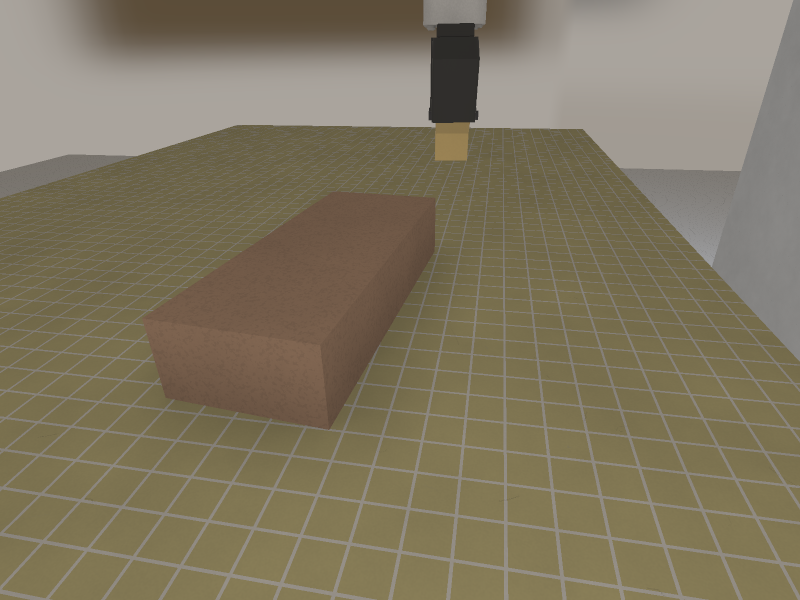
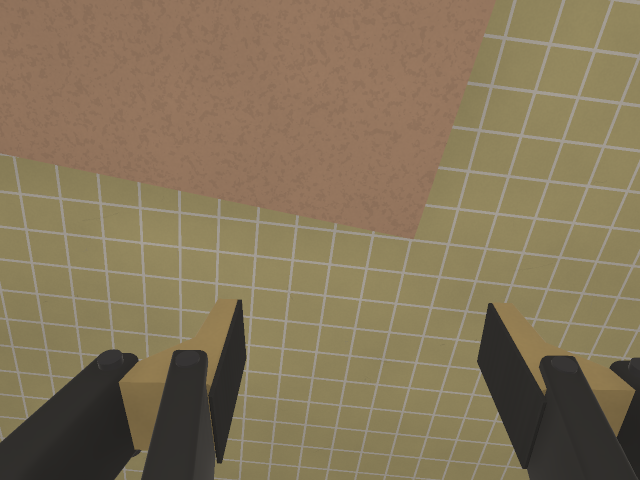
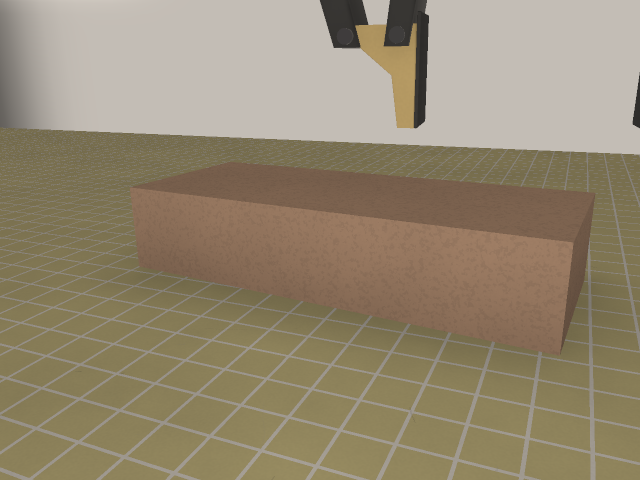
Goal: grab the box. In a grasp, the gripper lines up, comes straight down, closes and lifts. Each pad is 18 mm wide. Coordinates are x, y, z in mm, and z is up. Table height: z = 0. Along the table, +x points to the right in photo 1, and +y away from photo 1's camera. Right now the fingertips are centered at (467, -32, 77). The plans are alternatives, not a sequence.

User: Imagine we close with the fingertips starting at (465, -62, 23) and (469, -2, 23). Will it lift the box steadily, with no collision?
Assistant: No

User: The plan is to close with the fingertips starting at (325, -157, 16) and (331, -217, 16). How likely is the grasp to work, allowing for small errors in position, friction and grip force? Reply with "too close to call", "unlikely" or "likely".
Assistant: unlikely

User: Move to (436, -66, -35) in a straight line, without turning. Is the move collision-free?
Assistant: No.
